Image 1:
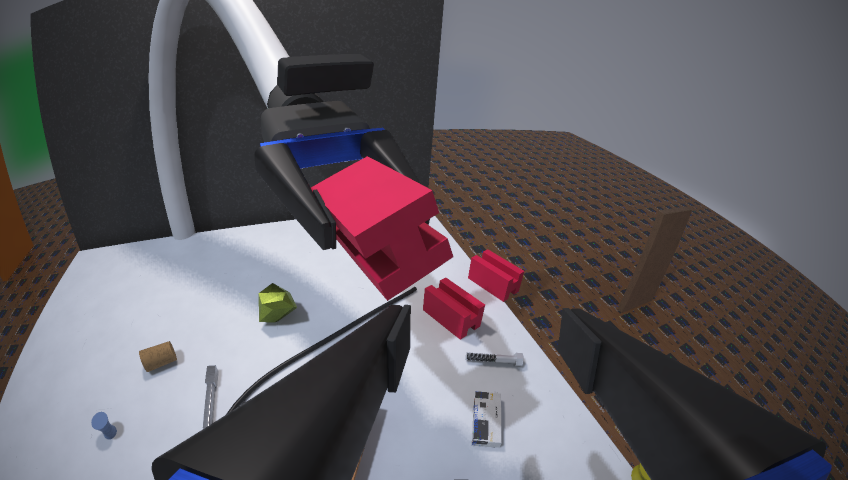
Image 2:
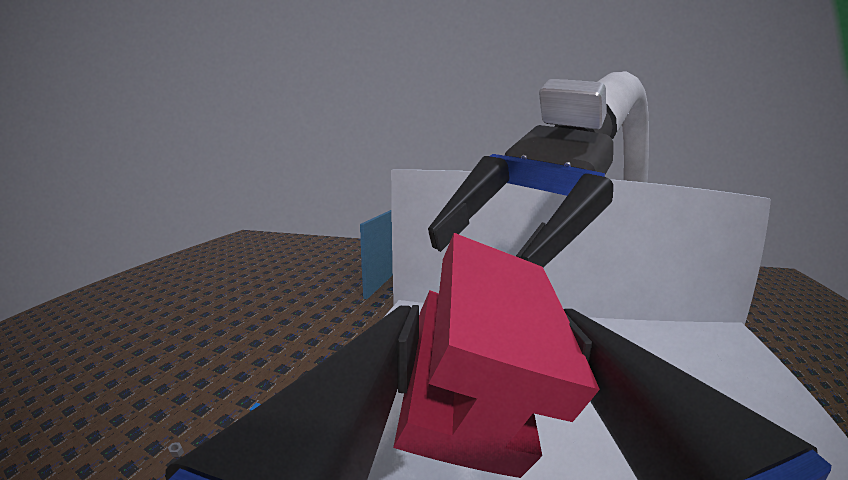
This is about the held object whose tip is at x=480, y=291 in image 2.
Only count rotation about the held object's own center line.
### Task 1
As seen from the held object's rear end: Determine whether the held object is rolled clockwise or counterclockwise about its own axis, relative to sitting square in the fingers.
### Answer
clockwise
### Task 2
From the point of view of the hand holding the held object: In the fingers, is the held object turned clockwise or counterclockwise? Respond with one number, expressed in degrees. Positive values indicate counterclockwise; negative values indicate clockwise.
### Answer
-20
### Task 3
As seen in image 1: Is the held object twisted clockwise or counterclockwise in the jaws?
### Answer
counterclockwise
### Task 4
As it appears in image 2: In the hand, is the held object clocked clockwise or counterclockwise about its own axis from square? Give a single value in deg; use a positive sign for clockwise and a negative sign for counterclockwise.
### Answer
20
